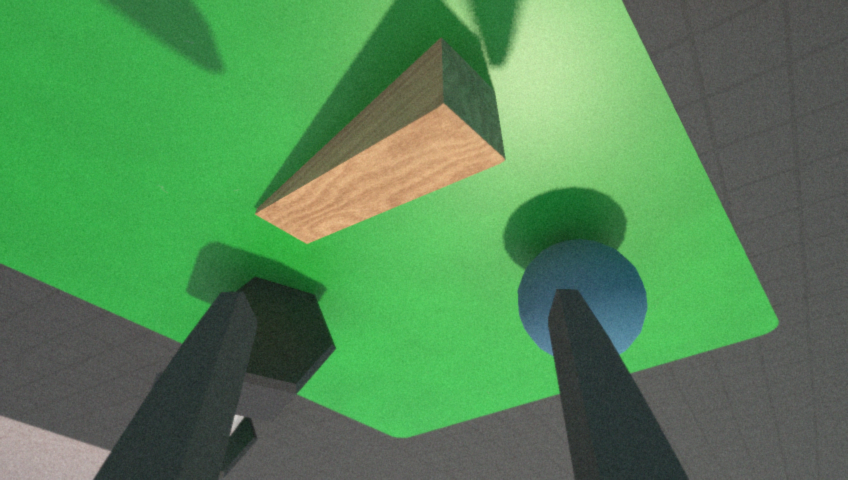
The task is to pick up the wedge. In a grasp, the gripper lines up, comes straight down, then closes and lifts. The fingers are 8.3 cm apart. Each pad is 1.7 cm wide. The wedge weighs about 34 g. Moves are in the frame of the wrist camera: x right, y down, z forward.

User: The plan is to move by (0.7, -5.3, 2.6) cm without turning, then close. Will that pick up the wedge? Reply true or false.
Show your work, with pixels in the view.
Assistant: Open fingertips: (297, 135) and (551, 131)
Their height above the table: 1.5 cm
Way in: clear.
The fingers overlap it by 2.1 cm from their tips.
Width at the pads: 3.1 cm
Once gripped, the pads press on it head-on.
Weight: about 34 g
Center of mass: (387, 155), 1.8 cm horizontally from the middle of where it's gripped
The pads can hold that.
Answer: true
